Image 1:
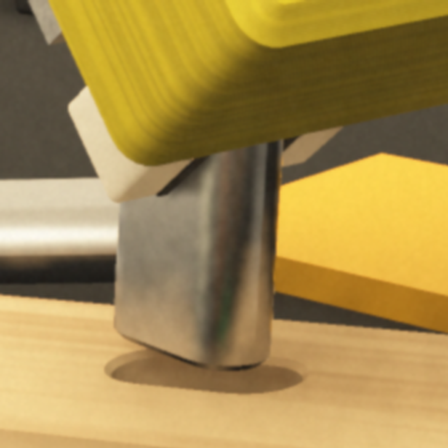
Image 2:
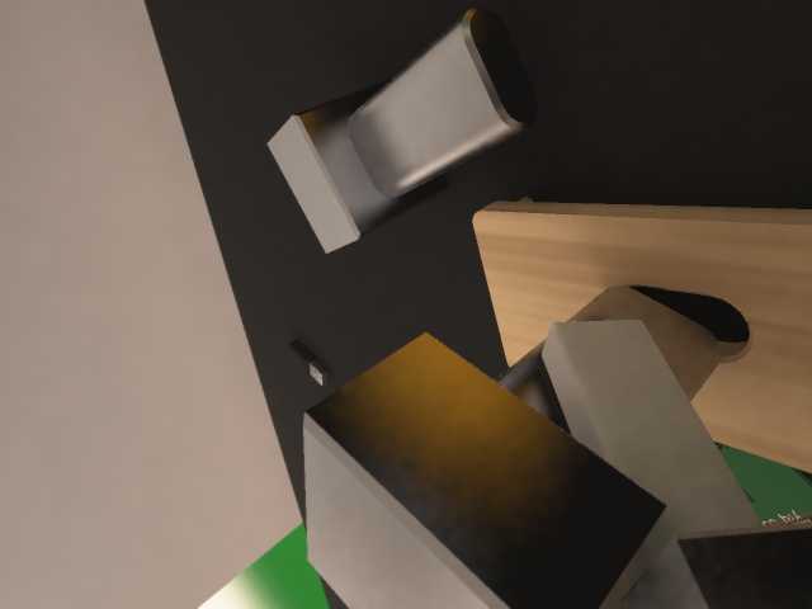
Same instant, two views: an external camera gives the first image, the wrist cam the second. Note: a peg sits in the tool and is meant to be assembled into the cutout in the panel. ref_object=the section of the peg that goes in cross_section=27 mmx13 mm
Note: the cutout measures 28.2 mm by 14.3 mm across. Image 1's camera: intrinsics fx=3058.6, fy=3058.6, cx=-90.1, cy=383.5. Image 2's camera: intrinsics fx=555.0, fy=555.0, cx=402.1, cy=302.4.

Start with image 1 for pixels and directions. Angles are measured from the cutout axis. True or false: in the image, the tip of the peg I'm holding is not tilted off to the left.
False
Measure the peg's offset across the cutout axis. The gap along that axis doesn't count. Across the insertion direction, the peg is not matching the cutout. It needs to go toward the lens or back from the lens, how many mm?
Toward the lens, 0.9 mm.
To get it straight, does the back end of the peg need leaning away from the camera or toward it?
Toward the camera
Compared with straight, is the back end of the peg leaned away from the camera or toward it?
Away from the camera
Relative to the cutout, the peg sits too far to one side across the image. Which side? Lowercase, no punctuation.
left
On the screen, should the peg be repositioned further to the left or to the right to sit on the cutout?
It should be repositioned further to the right.
